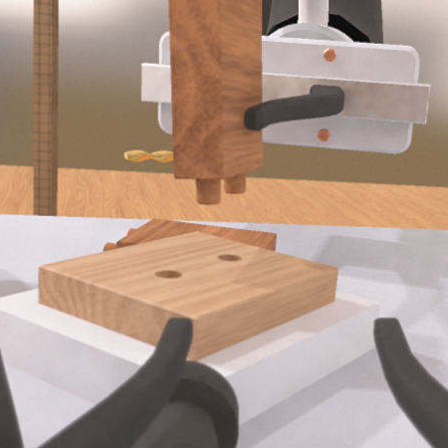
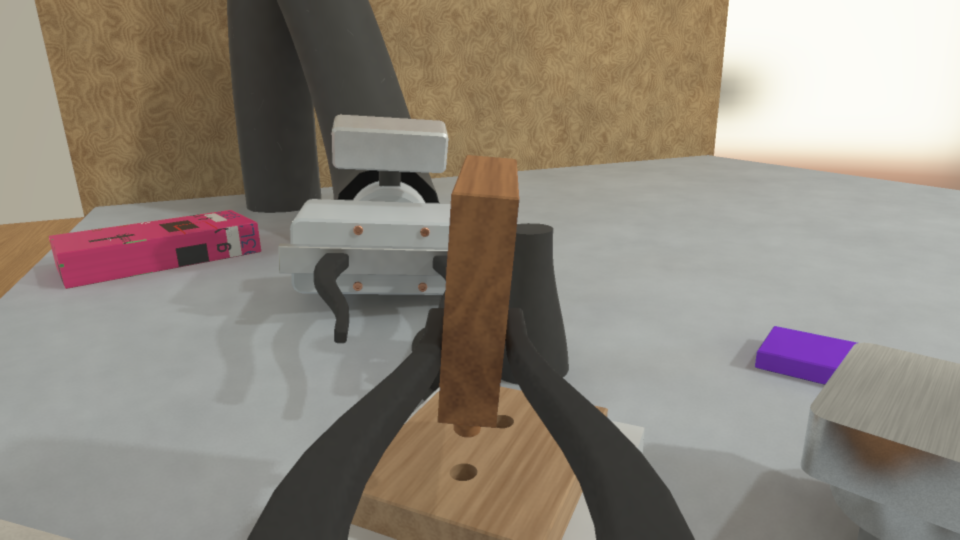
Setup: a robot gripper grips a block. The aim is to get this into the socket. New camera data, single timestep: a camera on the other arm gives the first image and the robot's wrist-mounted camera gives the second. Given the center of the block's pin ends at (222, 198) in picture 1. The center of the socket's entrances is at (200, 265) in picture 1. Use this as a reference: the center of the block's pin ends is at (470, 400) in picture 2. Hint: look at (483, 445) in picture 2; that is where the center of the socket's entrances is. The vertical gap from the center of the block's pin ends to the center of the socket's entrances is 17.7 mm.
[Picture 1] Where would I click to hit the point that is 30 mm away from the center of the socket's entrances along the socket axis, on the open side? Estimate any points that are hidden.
(207, 154)
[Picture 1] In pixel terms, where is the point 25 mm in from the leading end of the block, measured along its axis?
(221, 103)
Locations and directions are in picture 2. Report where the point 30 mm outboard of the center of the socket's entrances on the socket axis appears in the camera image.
(481, 343)
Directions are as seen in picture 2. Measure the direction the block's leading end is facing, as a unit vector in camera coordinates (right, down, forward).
[-0.08, 0.93, 0.35]
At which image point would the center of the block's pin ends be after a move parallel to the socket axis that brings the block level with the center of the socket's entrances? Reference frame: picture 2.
(471, 460)
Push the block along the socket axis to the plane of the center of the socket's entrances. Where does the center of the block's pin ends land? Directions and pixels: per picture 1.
(218, 260)
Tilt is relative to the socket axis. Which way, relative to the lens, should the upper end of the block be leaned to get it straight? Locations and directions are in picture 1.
Toward the lens
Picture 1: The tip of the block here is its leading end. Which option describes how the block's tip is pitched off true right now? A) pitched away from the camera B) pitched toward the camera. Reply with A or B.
B
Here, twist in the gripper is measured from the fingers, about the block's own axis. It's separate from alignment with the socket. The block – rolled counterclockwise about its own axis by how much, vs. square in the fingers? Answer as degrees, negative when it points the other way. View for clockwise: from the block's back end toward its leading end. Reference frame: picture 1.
-3
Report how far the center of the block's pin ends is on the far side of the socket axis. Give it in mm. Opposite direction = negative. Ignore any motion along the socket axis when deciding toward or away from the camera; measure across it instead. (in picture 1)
5.8
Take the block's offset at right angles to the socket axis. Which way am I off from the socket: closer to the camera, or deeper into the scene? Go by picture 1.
Deeper into the scene.
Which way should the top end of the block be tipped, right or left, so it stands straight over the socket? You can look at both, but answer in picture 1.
It should be tipped right.
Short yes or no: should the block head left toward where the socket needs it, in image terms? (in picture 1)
Yes
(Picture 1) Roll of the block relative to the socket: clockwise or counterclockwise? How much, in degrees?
22 deg counterclockwise
